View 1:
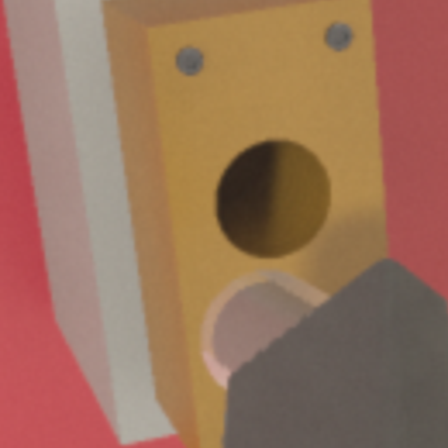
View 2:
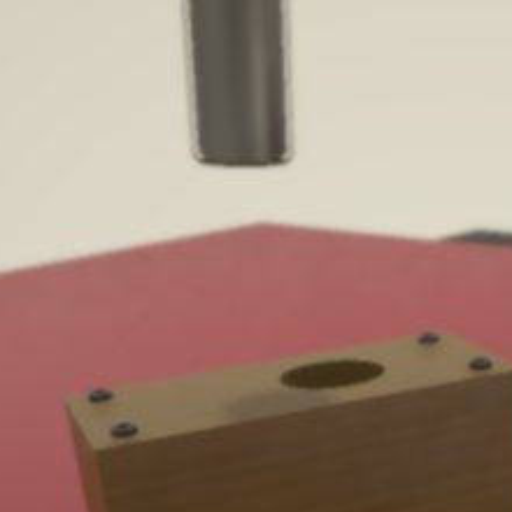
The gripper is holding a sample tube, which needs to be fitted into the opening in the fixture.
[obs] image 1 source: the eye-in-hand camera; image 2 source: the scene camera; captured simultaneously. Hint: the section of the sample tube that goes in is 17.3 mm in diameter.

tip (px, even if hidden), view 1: [261, 333]
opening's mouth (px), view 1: [273, 199]
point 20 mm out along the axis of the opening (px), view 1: [314, 233]
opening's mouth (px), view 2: [332, 374]
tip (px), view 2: [243, 161]
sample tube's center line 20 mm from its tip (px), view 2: [237, 32]
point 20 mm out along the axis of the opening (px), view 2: [318, 258]
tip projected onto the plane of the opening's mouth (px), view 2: [271, 365]
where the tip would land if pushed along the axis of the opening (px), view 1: [196, 260]

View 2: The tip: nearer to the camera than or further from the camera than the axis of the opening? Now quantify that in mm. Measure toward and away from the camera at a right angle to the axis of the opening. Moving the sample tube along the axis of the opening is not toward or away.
further, 10.7 mm

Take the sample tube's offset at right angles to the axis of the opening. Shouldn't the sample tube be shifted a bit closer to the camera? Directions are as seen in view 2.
Yes

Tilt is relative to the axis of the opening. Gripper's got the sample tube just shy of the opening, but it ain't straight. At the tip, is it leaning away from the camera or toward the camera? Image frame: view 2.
Away

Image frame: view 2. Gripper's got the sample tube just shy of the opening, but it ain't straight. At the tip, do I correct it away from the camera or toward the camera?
Toward

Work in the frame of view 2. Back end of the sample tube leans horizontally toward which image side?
Right

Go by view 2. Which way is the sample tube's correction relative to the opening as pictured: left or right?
Right

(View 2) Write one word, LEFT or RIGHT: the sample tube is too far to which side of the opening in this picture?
LEFT
